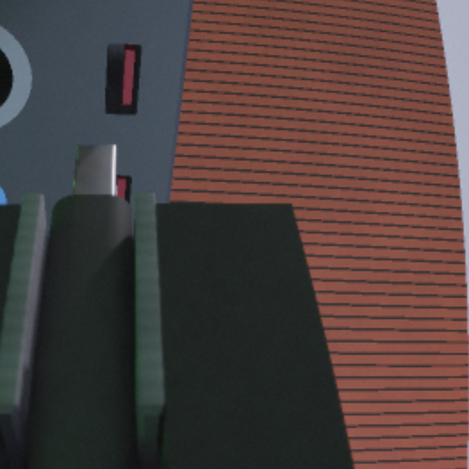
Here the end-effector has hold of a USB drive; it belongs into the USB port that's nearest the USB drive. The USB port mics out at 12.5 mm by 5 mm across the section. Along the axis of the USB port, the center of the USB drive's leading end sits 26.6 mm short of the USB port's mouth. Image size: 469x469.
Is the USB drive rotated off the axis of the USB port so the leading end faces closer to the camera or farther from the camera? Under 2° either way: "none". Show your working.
Leading end at [97, 186]
30 mm back along its center line: [88, 382]
If it were straight, that would be at [89, 395]
The difference has a component of 12.5 px closer to the camera
At about 6.28 px/mm, that's 12.5 / 6.28 = 2.0 mm
Its back end leans asin(2.0 / 30) = 4° that way, so its leading end points farther from the camera
Answer: farther
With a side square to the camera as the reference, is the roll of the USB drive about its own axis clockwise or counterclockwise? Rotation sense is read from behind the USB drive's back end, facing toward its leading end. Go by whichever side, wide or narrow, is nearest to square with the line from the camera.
counterclockwise
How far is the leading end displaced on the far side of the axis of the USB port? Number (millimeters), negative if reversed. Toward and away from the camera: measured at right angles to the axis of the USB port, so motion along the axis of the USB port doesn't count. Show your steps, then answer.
Leading end at [97, 186], USB port at [122, 80]
Gap along the axis ≈ 26.6 mm
Pushed straight in, it lands at [102, 74]
Its miss has a component of 5.4 px closer to the camera
Scale that way ≈ 5.7 px/mm
Offset = 5.4 / 5.7 = 0.9 mm
Answer: -0.9
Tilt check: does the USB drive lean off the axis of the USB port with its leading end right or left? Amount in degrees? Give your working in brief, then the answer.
Leading end at [97, 186]
30 mm back along its center line: [88, 382]
If it were straight, that would be at [89, 395]
The difference has a component of 0.7 px left
At about 11.08 px/mm, that's 0.7 / 11.08 = 0.1 mm
Its back end leans asin(0.1 / 30) = 0° that way
Answer: 0°
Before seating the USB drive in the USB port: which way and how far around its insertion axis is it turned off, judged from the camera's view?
counterclockwise 3°
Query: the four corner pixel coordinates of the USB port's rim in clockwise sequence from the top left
[107, 43], [142, 44], [136, 115], [104, 114]
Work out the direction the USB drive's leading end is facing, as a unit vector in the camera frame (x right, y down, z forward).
[0.01, -0.67, 0.74]
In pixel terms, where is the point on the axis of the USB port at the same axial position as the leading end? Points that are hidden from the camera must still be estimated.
[122, 192]
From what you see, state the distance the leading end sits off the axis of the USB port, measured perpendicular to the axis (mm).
3.1
